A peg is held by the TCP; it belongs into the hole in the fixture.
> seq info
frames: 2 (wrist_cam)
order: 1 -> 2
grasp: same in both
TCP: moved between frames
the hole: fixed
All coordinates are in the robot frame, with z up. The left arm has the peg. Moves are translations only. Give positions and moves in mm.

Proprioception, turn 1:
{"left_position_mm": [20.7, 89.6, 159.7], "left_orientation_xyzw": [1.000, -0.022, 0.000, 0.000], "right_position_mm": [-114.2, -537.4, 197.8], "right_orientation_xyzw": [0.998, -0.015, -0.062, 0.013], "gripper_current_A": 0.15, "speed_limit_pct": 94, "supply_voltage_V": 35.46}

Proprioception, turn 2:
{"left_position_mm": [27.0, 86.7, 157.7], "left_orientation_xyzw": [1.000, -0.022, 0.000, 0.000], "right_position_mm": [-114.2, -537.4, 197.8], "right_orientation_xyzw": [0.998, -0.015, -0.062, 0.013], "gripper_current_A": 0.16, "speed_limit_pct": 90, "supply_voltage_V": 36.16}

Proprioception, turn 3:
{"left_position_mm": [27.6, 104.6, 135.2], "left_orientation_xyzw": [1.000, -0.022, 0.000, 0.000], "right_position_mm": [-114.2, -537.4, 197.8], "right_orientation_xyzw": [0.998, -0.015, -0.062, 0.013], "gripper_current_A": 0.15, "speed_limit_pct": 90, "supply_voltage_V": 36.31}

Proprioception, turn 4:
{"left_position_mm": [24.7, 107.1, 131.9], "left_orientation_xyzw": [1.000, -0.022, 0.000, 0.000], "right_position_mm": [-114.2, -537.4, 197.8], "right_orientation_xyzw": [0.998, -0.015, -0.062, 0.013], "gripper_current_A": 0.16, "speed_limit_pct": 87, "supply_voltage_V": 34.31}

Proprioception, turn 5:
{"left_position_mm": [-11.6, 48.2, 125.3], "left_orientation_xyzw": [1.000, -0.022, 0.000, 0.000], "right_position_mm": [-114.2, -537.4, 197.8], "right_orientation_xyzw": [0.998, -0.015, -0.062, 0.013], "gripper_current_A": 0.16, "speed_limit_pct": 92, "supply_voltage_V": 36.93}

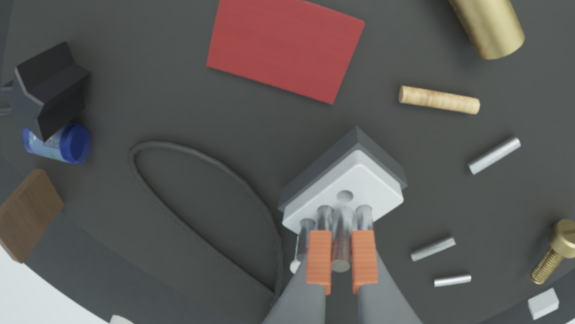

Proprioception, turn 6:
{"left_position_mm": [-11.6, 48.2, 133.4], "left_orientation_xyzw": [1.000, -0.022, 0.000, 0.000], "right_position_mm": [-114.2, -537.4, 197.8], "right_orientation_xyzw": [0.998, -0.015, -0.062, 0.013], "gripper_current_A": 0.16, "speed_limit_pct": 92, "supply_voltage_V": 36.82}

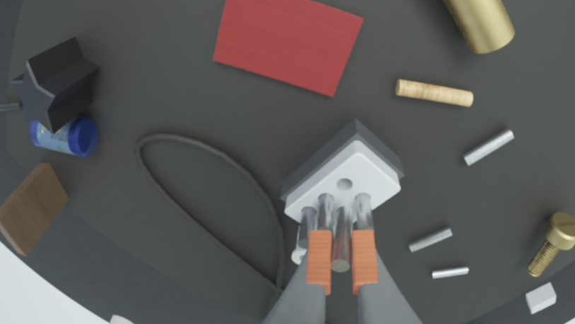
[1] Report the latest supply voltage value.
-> 36.82 V
